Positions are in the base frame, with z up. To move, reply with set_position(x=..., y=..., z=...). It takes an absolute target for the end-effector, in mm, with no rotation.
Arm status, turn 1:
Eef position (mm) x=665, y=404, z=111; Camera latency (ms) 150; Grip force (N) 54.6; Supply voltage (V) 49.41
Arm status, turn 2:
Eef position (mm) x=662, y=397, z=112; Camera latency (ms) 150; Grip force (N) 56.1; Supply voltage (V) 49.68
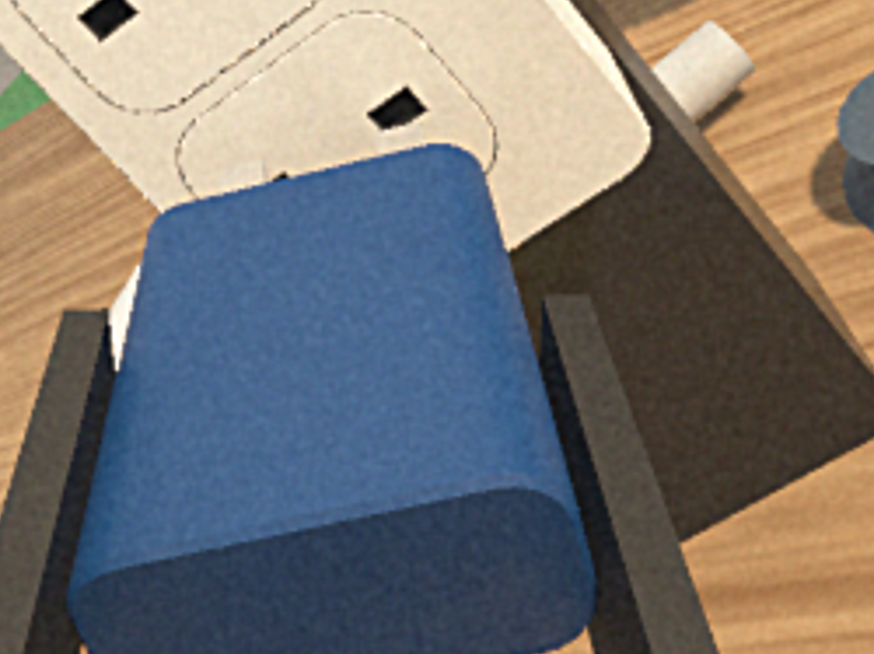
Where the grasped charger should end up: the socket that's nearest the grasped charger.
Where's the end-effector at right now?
x=662, y=397, z=112
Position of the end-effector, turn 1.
x=665, y=404, z=111
